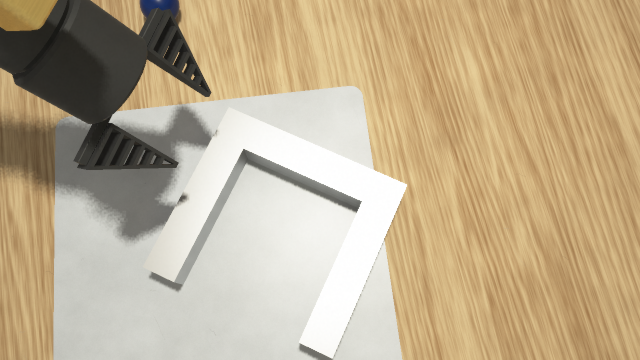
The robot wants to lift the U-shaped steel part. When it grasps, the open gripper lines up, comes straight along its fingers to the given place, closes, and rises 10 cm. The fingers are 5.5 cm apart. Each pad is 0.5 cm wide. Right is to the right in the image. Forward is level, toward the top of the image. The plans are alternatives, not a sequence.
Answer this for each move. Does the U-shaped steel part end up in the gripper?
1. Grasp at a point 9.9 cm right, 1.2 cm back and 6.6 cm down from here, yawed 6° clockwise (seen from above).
No
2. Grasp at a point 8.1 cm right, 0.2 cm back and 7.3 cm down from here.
No
